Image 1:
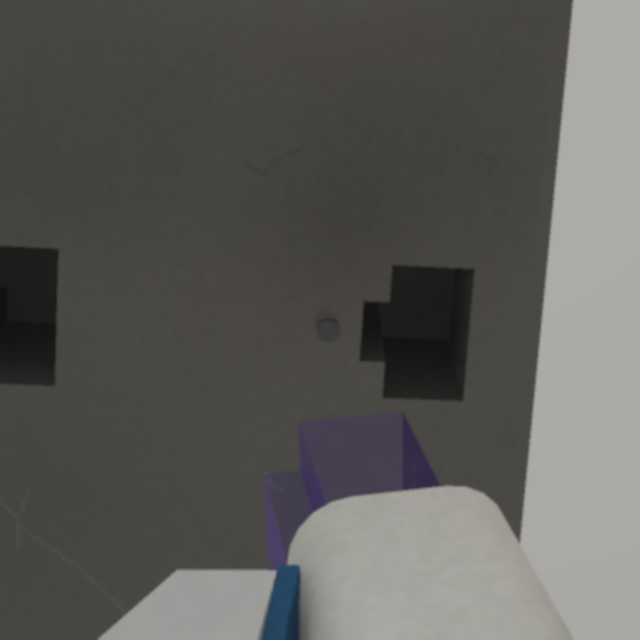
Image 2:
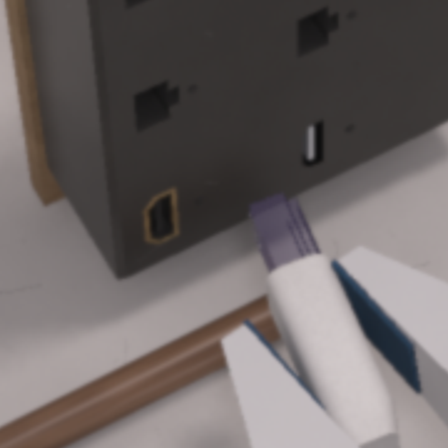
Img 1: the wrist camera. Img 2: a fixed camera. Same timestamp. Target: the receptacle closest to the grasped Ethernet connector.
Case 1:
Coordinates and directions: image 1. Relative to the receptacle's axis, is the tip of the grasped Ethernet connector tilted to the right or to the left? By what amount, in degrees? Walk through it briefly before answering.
Tip at (351, 499)
10 mm back along its center line: (380, 577)
If it were straight, that would be at (354, 579)
The difference has a component of 26.3 px to the right
At about 17.52 px/mm, that's 26.3 / 17.52 = 1.5 mm
Its rear end leans asin(1.5 / 10) = 9° that way, so its tip points to the left
Answer: 9° left
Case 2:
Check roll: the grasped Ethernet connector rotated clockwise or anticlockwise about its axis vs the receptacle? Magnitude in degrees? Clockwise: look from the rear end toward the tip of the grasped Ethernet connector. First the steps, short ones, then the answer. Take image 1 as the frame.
Across its tip, its midline runs from (282, 506) to (418, 491)
Matched to the receptacle, that would run from (282, 502) to (418, 496)
So it's rolled about 4° anticlockwise
Answer: 4° anticlockwise
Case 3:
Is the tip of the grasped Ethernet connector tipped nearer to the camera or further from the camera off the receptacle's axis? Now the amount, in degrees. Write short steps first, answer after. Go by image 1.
Tip at (351, 499)
10 mm back along its center line: (380, 577)
If it were straight, that would be at (354, 579)
The difference has a component of 3.1 px further from the camera
At about 15.79 px/mm, that's 3.1 / 15.79 = 0.2 mm
Its rear end leans asin(0.2 / 10) = 1° that way, so its tip points nearer to the camera
Answer: 1° nearer
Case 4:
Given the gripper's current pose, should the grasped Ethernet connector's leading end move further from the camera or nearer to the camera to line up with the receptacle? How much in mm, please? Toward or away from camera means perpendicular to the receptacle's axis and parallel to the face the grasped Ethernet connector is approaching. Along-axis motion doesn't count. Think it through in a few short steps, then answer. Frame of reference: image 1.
Image 1: tip at (351, 499), receptacle at (428, 333)
Image 2: tip at (268, 215), receptacle at (152, 106)
Let g be the gap along the axis, d the offset away from image 1's camera, and s the offset to the right in image 1
s ≈ -6.9 mm
In image 1 it looks 9.3 mm out along the axis: 0.35 g + 0.93 d + 0.07 s = 9.3
In image 2 it looks 27.8 mm out along the axis: 0.85 g - 0.53 d - 0.06 s = 27.8
Solving: g = 31.4 mm, d = -1.3 mm
Answer: 1.3 mm further
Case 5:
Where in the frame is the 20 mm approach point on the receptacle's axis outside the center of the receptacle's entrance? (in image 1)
(446, 430)
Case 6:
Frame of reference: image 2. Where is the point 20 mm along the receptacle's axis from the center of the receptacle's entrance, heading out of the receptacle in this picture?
(203, 184)
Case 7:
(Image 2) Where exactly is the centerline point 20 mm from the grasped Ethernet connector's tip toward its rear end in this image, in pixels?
(308, 305)
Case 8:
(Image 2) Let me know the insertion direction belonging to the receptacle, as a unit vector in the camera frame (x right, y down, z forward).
[-0.51, -0.65, 0.56]
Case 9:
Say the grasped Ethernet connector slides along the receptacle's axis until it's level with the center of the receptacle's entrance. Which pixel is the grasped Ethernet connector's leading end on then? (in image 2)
(185, 91)
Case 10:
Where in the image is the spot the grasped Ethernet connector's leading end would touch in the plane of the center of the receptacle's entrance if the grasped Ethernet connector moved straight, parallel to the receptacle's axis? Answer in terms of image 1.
(345, 328)
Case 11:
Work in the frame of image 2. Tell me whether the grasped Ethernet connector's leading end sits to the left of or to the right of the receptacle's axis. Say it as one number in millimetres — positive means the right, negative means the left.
6.7
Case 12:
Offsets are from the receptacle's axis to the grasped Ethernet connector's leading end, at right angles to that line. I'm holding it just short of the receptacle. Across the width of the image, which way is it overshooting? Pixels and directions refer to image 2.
To the right.
